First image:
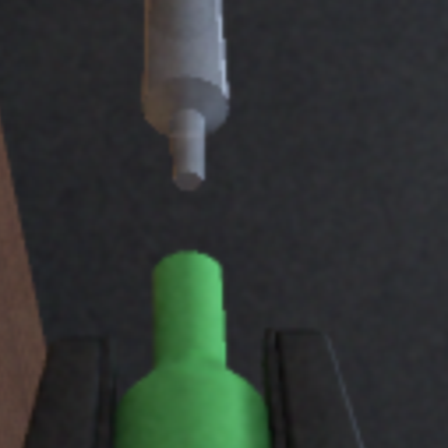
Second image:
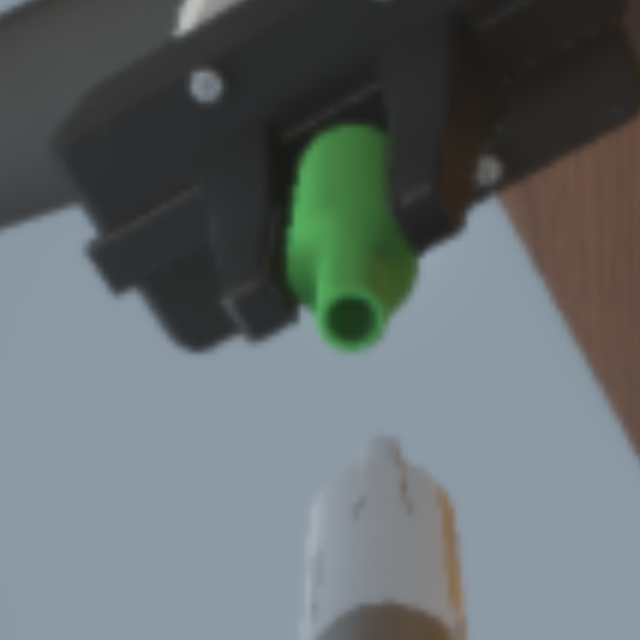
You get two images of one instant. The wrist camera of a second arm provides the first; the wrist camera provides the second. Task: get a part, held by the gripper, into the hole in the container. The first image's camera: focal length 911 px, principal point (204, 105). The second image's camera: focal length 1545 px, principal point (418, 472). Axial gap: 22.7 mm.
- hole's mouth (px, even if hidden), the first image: (187, 270)
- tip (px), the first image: (187, 181)
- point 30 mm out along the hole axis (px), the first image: (183, 112)
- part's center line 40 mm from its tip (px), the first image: (183, 21)
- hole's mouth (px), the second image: (351, 319)
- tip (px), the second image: (381, 453)
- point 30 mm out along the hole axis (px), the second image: (348, 422)
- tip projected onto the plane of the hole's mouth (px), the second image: (380, 373)
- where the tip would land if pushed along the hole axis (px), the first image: (191, 305)

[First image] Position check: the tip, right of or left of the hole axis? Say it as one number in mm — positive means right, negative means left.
0.4

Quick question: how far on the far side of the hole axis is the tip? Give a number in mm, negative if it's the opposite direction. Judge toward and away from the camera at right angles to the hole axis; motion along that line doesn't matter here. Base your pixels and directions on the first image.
7.7

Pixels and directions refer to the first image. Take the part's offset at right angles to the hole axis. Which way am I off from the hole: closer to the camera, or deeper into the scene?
Deeper into the scene.

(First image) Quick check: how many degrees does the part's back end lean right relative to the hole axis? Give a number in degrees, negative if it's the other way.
0

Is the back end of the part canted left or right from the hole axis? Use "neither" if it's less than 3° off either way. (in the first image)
neither

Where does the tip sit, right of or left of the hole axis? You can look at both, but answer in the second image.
right

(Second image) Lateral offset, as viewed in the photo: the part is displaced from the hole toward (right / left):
Right
